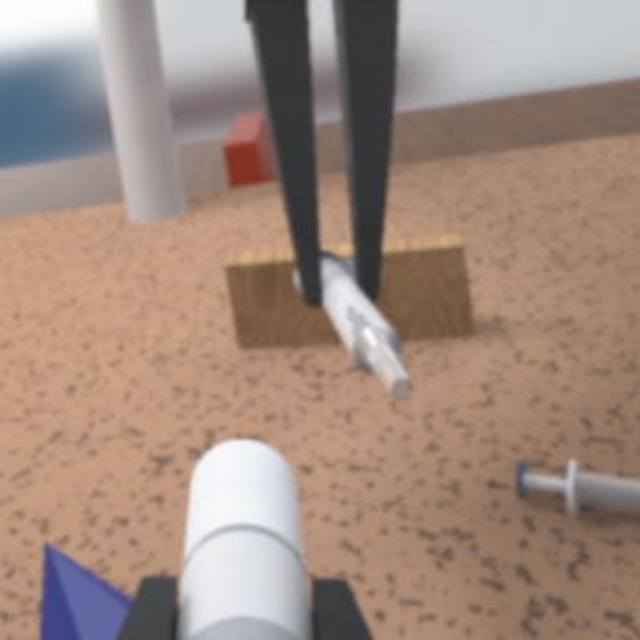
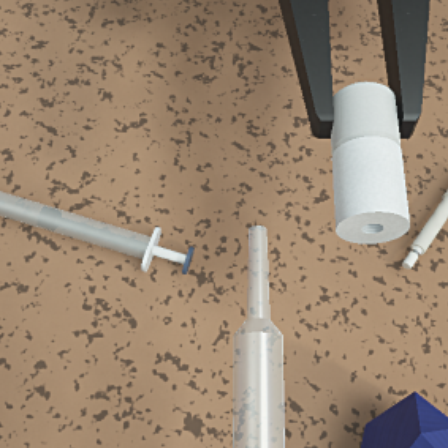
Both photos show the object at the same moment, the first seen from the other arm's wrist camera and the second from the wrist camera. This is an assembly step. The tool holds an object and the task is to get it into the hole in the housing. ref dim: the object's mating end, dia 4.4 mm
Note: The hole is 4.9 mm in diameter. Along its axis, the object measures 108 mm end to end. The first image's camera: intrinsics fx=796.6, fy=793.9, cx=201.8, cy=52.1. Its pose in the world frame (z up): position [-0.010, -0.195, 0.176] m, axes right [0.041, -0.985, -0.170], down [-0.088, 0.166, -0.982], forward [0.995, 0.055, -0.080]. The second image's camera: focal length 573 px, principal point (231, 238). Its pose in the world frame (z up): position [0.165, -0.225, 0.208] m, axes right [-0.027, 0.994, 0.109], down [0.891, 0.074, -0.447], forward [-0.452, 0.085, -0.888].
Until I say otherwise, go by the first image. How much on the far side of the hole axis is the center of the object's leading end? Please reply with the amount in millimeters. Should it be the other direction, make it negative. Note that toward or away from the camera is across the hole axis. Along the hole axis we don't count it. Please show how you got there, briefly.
The first image: tip at (402, 389), hole at (243, 490)
The second image: tip at (257, 228), hole at (372, 228)
Let g be the gap along the axis, d the offset away from the first image's camera, and s the offset to the right in the first image
s ≈ 27.1 mm
In the first image it looks 14.4 mm out along the axis: 0.54 g - 0.83 d + 0.15 s = 14.4
In the second image it looks -1.9 mm out along the axis: 0.9 g + 0.41 d - 0.17 s = -1.9
Solving: g = 6.7 mm, d = -8.1 mm
Answer: -8.1

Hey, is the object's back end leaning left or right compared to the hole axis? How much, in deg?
Left, 2°

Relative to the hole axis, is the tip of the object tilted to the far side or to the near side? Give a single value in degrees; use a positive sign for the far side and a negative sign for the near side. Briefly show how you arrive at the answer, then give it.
Tip at (402, 389)
50 mm back along its center line: (353, 315)
If it were straight, that would be at (355, 278)
The difference has a component of 34.2 px to the far side
At about 4.44 px/mm, that's 34.2 / 4.44 = 7.7 mm
Its back end leans asin(7.7 / 50) = 9° that way, so its tip points to the near side
Answer: -9

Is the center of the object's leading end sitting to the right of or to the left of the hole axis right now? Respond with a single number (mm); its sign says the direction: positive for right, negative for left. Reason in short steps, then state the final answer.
Tip at (402, 389), hole at (243, 490)
Gap along the axis ≈ 6.6 mm
Pushed straight in, it lands at (411, 410)
Its miss has a component of 180.2 px right
Scale that way ≈ 6.65 px/mm
Offset = 180.2 / 6.65 = 27.1 mm
Answer: 27.1
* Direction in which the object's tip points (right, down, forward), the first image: [-0.03, -0.09, -0.99]
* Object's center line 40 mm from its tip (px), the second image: (258, 441)
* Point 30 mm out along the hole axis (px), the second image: (384, 363)
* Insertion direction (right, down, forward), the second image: [0.03, -0.90, 0.43]
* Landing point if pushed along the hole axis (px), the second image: (258, 199)

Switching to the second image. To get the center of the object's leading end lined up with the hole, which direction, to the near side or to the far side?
Far side
